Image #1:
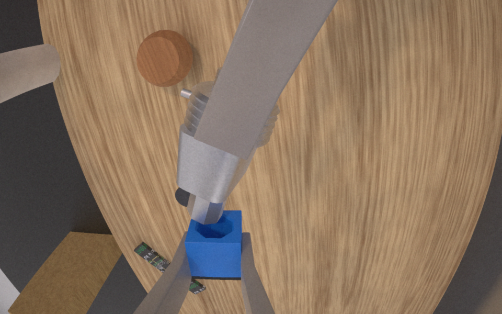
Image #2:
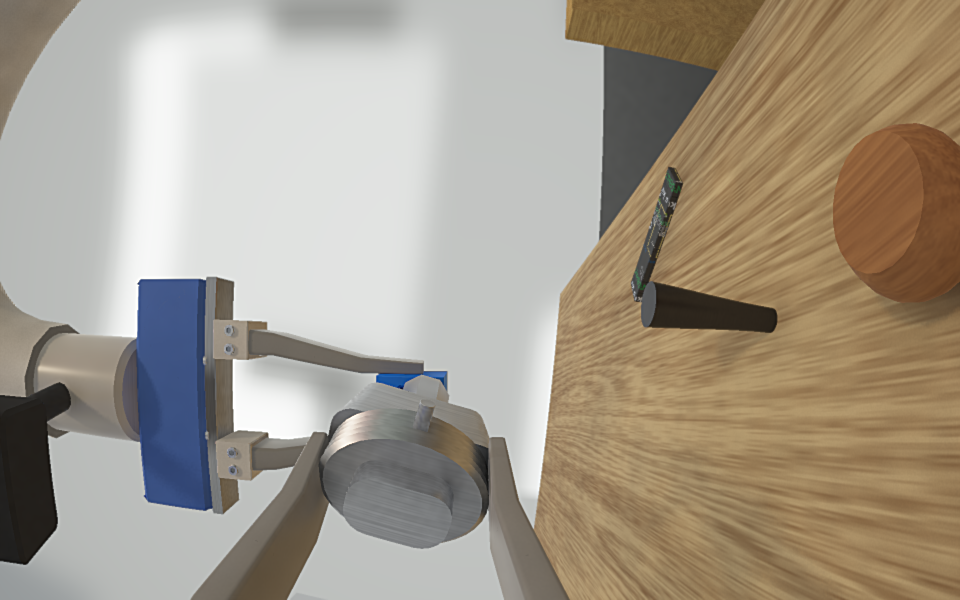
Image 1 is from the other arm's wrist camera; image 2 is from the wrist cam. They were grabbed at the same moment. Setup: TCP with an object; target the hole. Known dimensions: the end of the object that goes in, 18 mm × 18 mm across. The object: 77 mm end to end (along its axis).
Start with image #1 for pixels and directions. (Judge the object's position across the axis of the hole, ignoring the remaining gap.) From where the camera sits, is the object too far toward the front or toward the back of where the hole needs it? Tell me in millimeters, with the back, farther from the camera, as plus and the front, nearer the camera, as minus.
+8 mm
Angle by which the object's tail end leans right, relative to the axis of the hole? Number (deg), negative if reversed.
17
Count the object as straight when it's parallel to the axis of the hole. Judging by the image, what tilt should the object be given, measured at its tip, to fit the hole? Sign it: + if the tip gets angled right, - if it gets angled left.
17°
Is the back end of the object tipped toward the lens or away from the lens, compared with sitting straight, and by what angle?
Toward the lens, 4°
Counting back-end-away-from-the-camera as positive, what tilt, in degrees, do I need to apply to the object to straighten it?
4 degrees
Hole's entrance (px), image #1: [214, 225]
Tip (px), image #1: [204, 213]
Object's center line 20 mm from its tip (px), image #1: [212, 183]
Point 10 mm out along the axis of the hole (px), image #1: [213, 210]
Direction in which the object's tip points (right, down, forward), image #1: [-0.30, 0.86, 0.41]
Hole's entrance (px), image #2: [409, 410]
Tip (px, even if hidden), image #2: [425, 396]
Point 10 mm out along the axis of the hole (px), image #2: [406, 414]
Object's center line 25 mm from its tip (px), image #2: [418, 425]
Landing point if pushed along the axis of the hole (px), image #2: [425, 395]
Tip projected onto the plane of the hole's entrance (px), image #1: [204, 217]
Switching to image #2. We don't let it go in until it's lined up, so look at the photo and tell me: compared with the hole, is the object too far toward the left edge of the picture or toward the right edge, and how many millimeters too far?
Toward the right edge, 7 mm
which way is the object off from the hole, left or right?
right
